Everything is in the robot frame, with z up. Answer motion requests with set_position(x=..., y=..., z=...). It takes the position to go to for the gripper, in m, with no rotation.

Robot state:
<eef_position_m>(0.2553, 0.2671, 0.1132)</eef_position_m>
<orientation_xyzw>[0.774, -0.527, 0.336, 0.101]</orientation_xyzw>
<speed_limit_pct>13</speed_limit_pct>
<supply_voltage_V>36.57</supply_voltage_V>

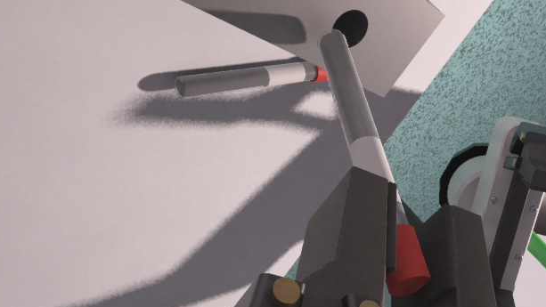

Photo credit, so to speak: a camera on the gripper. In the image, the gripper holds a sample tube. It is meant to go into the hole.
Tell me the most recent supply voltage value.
36.57 V
